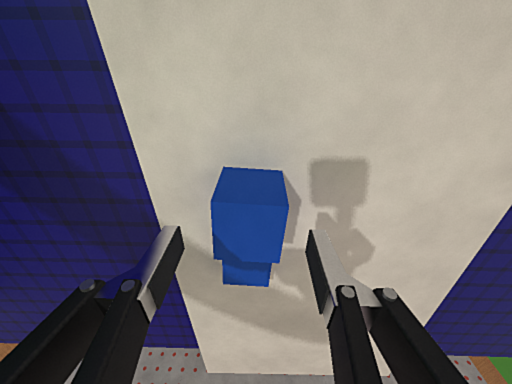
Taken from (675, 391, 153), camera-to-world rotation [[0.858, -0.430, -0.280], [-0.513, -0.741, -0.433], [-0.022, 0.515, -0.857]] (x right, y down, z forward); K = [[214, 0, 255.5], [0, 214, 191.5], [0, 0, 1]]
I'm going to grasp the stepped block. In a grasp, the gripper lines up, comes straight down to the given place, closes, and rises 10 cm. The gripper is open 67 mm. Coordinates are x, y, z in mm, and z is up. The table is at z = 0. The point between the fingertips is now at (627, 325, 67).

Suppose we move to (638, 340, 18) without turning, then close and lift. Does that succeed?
No
